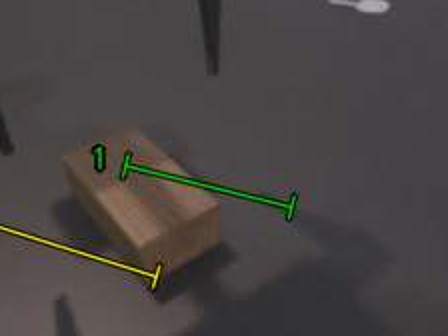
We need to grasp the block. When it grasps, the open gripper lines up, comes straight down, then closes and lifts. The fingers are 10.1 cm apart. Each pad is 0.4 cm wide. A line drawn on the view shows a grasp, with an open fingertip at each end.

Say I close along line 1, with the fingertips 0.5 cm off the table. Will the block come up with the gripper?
No.
